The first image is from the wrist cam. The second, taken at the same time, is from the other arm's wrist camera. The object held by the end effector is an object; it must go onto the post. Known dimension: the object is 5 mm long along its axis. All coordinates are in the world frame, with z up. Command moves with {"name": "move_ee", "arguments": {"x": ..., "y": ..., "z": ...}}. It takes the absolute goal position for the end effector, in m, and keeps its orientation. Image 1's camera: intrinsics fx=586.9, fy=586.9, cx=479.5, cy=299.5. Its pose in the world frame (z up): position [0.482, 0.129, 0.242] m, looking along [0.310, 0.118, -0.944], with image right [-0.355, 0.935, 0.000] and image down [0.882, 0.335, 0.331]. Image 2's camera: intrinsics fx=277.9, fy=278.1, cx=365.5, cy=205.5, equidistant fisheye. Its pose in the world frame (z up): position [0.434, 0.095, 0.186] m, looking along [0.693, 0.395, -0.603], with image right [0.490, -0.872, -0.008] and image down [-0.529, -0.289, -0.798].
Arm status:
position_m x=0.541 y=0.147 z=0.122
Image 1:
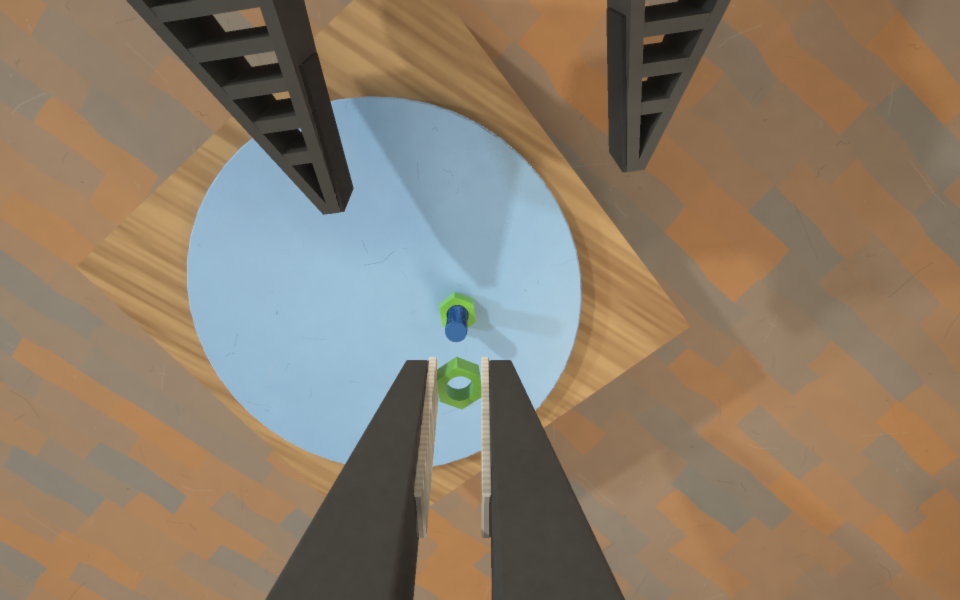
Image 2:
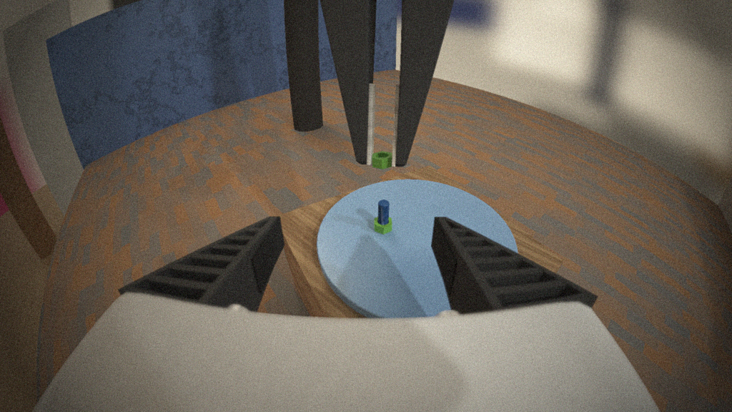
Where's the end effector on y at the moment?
0.147 m
